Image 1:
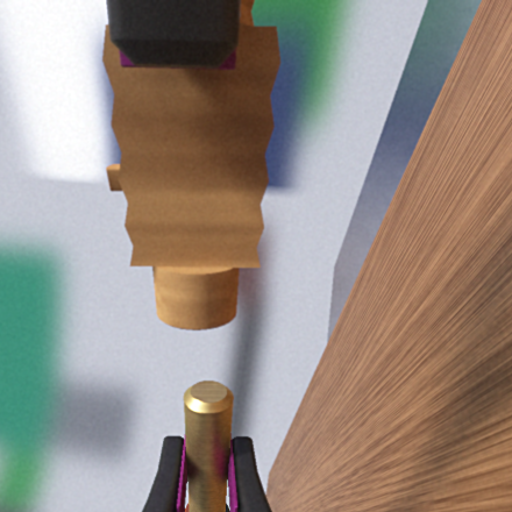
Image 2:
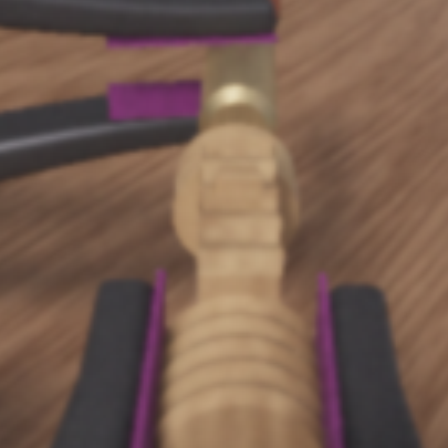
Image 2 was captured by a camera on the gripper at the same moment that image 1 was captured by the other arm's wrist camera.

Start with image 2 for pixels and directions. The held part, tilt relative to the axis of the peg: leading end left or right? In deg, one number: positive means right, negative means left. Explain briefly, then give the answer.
Leading end at (235, 176)
50 mm back along its center line: (238, 383)
If it were straight, that would be at (228, 383)
The difference has a component of 10.8 px right
At about 8.4 px/mm, that's 10.8 / 8.4 = 1.3 mm
Its rear end leans asin(1.3 / 50) = 1° that way, so its leading end points left
Answer: -1
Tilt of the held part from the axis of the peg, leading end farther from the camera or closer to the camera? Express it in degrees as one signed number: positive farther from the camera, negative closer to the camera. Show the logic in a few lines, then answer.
If it were straight, the held part would be seen about 29° from end-on
It's seen about 29° from end-on
Its rear end leans 29 - 29 = 0°
Answer: 0
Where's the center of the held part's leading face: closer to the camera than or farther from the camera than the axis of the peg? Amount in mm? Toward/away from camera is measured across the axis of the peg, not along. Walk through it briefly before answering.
Image 2: leading end at (235, 176), peg at (238, 127)
Image 1: leading end at (196, 312), peg at (208, 391)
Let g be the gap along the axis, d the offset away from image 2's camera, and s the offset to the right in image 2
s ≈ -0.1 mm
In image 2 it looks 7.9 mm out along the axis: 0.45 g + 0.89 d = 7.9
In image 1 it looks 18.7 mm out along the axis: 0.79 g - 0.01 d + 0.61 s = 18.7
Solving: g = 23.7 mm, d = -3.1 mm
Answer: 3.1 mm closer
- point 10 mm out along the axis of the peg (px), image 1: (208, 361)
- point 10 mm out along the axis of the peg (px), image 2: (237, 153)
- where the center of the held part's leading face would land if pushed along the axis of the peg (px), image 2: (238, 112)
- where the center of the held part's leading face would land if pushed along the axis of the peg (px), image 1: (197, 391)
